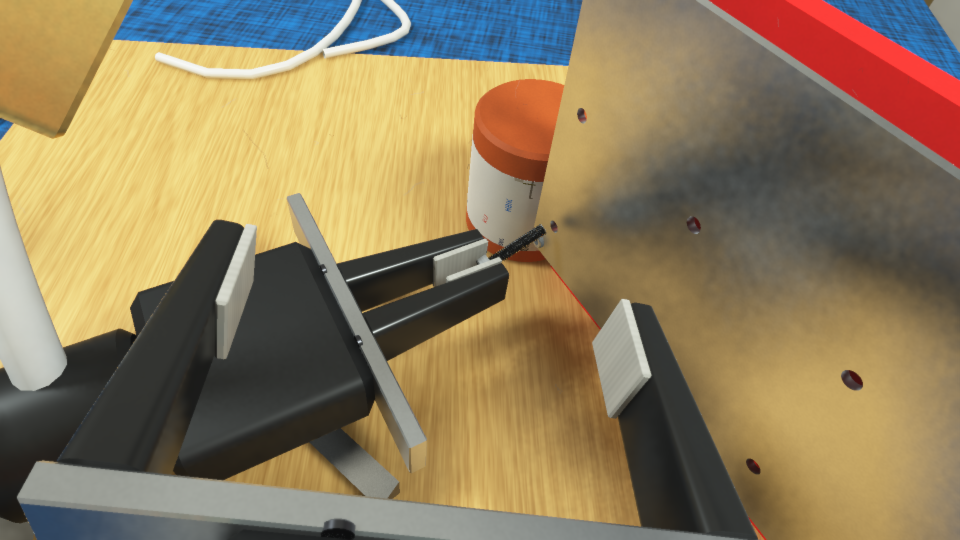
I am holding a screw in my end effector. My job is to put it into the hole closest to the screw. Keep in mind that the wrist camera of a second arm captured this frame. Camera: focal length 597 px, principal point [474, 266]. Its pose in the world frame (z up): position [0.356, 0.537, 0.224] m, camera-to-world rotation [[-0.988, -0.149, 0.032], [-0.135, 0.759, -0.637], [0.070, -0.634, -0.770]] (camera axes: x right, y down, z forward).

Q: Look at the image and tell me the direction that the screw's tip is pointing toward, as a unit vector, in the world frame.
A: [-0.75, -0.58, 0.33]
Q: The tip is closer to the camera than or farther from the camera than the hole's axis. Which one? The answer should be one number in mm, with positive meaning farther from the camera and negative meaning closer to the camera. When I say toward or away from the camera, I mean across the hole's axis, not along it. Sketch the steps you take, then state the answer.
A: Tip at [543, 228], hole at [553, 226]
Gap along the axis ≈ 5.4 mm
Pushed straight in, it lands at [554, 224]
Its miss has a component of 1.2 px closer to the camera
Scale that way ≈ 1.22 px/mm
Offset = 1.2 / 1.22 = 1.0 mm
Answer: -1.0
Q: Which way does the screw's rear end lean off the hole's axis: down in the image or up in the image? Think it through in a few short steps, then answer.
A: Tip at [543, 228]
20 mm back along its center line: [501, 255]
If it were straight, that would be at [500, 244]
The difference has a component of 10.6 px down in the image
At about 2.54 px/mm, that's 10.6 / 2.54 = 4.2 mm
Its rear end leans asin(4.2 / 20) = 12° that way, so its tip points up in the image
Answer: Down
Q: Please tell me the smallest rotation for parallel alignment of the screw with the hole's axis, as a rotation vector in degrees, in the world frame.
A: [12, -16, -1]
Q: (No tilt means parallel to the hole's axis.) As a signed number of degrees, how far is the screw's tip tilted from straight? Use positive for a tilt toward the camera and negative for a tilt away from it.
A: +15°
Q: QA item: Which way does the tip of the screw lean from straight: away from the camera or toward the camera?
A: The tip leans 15° toward the camera.
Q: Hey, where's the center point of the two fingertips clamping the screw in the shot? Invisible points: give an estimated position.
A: [492, 263]
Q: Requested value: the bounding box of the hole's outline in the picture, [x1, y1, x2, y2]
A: [550, 220, 557, 232]
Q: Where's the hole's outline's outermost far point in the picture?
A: [551, 227]
